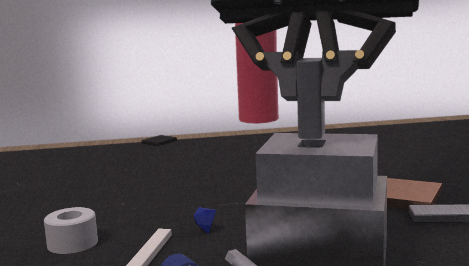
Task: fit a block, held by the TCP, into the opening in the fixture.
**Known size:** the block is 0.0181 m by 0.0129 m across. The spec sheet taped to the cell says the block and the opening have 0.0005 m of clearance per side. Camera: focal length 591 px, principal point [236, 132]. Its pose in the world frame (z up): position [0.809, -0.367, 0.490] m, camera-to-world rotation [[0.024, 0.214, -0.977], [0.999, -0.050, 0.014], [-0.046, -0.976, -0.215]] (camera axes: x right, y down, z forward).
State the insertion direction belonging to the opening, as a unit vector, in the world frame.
[0.00, 0.00, -1.00]
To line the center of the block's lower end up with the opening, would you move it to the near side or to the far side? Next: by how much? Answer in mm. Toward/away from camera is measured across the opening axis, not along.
Unclear from this view: probably between 5 mm to the near side and 5 mm to the far side. A closer look or another angle would help.
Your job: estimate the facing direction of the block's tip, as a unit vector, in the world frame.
[0.00, 0.00, -1.00]
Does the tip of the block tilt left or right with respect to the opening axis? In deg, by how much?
0°
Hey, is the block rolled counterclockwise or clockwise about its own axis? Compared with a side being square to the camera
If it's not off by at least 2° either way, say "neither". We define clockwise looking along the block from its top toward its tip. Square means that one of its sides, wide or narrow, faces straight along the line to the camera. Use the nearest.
clockwise
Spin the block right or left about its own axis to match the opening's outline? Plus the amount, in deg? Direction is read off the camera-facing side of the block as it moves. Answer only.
0°
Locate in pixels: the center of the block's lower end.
[311, 135]
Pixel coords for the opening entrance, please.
[311, 143]
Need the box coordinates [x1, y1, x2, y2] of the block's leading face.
[298, 131, 324, 139]
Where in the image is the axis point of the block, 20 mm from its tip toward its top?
[311, 99]
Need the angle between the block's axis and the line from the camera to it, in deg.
77
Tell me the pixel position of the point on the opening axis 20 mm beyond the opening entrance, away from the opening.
[311, 107]
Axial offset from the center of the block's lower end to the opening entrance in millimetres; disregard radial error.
5 mm
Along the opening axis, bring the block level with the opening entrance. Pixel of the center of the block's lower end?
[312, 143]
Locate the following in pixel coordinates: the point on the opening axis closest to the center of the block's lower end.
[311, 135]
